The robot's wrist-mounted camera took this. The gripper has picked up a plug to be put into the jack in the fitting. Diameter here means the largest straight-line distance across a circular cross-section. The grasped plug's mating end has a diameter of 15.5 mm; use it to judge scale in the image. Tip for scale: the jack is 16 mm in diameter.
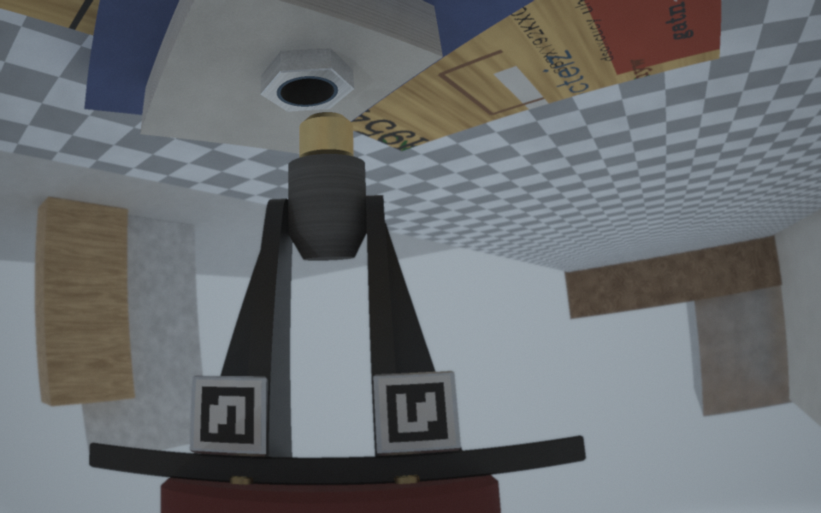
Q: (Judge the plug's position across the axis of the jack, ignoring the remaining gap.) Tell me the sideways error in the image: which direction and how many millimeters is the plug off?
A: Right, 5.3 mm
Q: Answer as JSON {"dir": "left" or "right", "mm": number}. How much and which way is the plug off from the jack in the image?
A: {"dir": "right", "mm": 5.3}
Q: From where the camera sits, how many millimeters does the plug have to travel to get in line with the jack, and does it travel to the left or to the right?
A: 5.3 mm, to the left
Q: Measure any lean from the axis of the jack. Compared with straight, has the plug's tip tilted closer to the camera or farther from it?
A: Closer to the camera.
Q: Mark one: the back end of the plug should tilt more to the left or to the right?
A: right
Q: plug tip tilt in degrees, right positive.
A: 2
